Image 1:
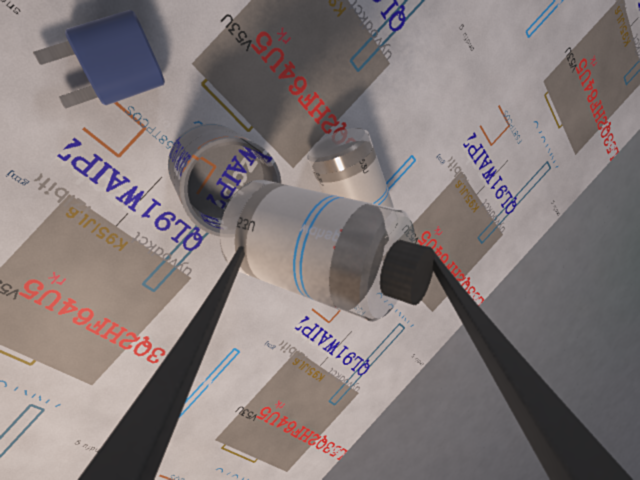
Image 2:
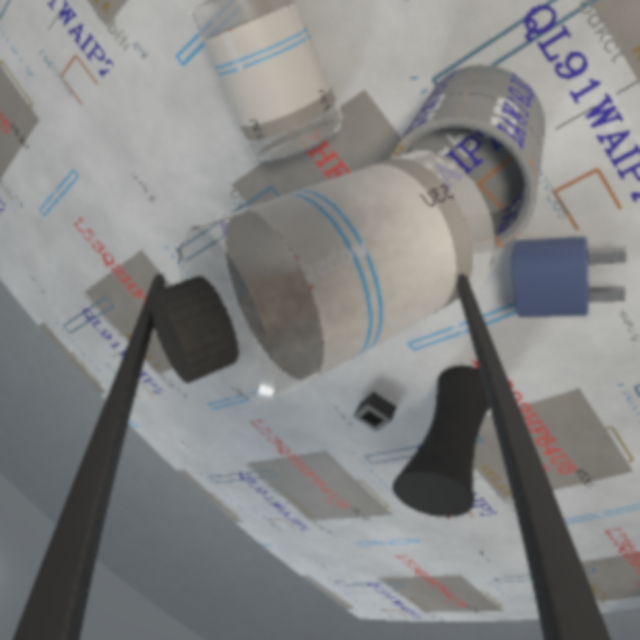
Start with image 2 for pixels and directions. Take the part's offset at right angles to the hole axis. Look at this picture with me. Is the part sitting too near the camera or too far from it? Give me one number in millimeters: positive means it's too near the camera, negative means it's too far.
+8.4 mm
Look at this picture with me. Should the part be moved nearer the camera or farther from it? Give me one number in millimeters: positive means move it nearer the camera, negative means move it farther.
-8.4 mm
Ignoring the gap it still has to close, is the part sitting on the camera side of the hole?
Yes
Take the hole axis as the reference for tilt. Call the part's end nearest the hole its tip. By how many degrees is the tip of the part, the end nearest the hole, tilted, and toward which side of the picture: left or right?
31.0° to the right
